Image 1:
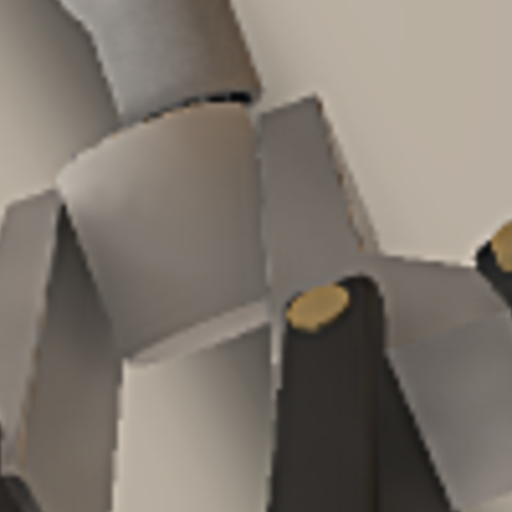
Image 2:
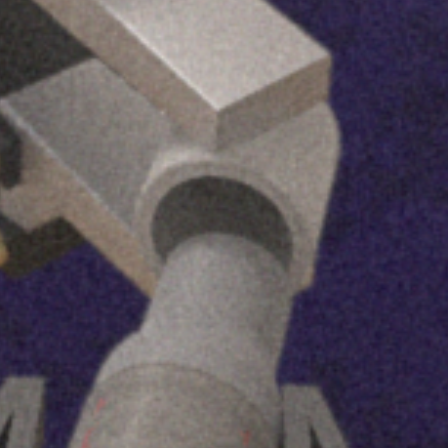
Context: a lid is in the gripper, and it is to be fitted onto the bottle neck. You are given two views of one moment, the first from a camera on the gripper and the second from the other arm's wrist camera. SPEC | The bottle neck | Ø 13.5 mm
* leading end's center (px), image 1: (151, 144)
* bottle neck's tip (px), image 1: (196, 116)
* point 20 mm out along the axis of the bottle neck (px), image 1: (268, 317)
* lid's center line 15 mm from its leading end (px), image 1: (209, 292)
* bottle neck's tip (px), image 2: (227, 285)
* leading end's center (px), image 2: (221, 239)
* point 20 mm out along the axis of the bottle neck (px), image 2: (265, 163)
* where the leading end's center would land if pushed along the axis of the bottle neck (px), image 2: (219, 246)
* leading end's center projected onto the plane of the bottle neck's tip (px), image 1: (147, 133)
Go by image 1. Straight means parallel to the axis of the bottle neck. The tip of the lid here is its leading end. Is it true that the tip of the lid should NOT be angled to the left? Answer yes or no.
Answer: yes
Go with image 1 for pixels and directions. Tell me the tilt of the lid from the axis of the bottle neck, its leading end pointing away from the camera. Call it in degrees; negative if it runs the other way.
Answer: 0
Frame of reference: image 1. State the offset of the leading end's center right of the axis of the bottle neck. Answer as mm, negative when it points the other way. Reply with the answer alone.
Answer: -5
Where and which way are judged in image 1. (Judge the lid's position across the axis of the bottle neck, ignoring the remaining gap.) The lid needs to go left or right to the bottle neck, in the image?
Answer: Right
